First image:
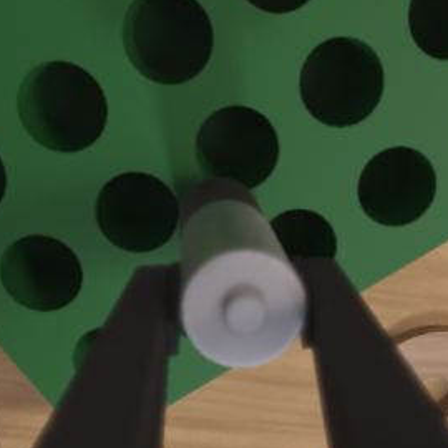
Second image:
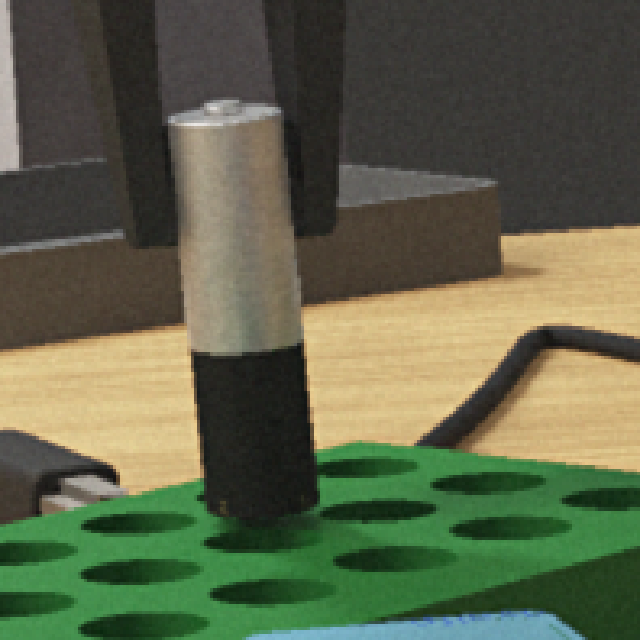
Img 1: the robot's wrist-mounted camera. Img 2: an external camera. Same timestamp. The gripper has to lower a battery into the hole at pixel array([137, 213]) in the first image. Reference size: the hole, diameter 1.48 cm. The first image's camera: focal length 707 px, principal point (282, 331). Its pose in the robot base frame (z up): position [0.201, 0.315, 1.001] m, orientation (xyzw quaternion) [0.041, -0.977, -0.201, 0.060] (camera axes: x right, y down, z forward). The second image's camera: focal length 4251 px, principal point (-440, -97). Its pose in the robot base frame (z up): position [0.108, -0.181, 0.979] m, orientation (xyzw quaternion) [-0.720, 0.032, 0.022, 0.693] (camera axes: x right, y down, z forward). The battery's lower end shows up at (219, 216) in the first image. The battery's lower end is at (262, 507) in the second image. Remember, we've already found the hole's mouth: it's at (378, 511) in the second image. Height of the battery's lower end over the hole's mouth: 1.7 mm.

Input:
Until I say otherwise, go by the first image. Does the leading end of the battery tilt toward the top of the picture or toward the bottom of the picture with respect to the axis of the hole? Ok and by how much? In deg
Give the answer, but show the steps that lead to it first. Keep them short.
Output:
Leading end at (219, 216)
50 mm back along its center line: (244, 312)
If it were straight, that would be at (227, 326)
The difference has a component of 13.5 px toward the top of the picture
At about 8.11 px/mm, that's 13.5 / 8.11 = 1.7 mm
Its tail end leans asin(1.7 / 50) = 2° that way, so its leading end points toward the bottom of the picture
So: Down, 2°
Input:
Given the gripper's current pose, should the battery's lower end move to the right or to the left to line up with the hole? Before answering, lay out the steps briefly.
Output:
Leading end at (219, 216), hole at (137, 213)
Gap along the axis ≈ 1.7 mm
Pushed straight in, it lands at (219, 214)
Its miss has a component of 81.8 px to the right
Scale that way ≈ 5.61 px/mm
Offset = 81.8 / 5.61 = 14.6 mm
So: Left
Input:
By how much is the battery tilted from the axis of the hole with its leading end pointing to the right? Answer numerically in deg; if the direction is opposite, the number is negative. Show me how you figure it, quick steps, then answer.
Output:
Leading end at (219, 216)
50 mm back along its center line: (244, 312)
If it were straight, that would be at (227, 326)
The difference has a component of 17.1 px to the right
At about 8.8 px/mm, that's 17.1 / 8.8 = 1.9 mm
Its tail end leans asin(1.9 / 50) = 2° that way, so its leading end points to the left
So: -2
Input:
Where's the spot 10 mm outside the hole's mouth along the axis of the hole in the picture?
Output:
(132, 227)
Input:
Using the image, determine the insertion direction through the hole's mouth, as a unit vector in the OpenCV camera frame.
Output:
[-0.10, -0.40, 0.91]
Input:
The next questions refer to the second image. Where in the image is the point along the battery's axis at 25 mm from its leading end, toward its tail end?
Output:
(243, 311)
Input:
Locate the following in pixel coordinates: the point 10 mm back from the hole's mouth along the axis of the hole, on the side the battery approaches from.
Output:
(372, 432)
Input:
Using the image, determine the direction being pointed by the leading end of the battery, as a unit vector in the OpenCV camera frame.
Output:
[0.11, 0.99, 0.08]
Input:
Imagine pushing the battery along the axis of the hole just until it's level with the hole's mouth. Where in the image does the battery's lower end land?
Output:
(263, 521)
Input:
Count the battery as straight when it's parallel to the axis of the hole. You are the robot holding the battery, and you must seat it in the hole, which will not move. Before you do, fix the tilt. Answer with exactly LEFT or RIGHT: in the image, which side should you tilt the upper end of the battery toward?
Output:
RIGHT
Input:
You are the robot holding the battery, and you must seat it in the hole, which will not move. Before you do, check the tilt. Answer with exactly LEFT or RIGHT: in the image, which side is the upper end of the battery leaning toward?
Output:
LEFT
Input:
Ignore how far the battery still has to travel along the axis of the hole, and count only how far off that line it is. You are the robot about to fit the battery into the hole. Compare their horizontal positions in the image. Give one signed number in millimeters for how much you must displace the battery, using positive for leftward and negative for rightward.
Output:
-14.2 mm
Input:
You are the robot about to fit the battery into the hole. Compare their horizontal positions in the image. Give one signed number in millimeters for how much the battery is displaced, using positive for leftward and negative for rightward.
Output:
+14.2 mm
